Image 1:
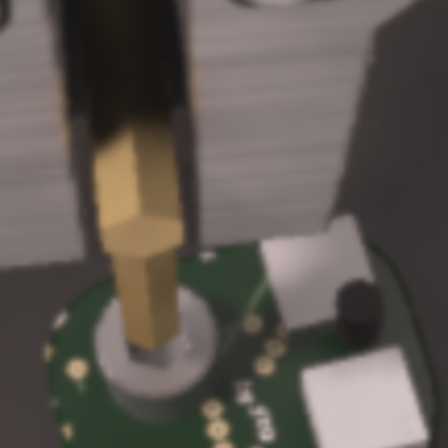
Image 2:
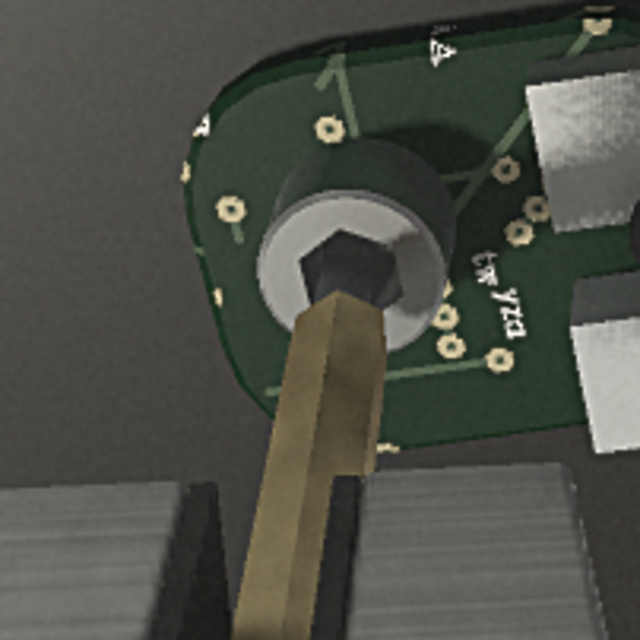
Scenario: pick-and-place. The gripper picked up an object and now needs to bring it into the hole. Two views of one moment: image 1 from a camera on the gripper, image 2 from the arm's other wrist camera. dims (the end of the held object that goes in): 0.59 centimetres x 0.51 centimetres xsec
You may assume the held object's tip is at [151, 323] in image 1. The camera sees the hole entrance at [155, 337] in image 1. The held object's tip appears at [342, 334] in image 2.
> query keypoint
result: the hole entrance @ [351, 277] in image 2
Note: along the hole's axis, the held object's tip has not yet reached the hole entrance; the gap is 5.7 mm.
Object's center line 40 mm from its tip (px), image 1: [126, 84]
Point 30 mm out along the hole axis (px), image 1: [118, 203]
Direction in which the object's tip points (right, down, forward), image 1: [0.09, 0.48, 0.87]
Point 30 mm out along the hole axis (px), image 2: [280, 544]
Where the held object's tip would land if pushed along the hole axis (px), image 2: [353, 289]
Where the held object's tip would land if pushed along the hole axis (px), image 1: [157, 346]

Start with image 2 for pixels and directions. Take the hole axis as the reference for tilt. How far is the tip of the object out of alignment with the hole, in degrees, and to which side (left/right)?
2 degrees, left

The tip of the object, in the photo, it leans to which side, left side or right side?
left

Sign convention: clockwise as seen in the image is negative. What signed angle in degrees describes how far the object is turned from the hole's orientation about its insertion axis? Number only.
-8

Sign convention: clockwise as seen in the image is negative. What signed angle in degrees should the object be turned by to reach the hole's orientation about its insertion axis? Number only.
8

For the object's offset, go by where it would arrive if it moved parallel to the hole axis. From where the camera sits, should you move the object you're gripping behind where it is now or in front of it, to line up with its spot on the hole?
In front

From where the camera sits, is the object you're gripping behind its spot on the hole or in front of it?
Behind

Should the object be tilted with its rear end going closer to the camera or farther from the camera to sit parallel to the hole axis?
Farther

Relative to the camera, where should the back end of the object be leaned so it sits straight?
Away from the camera
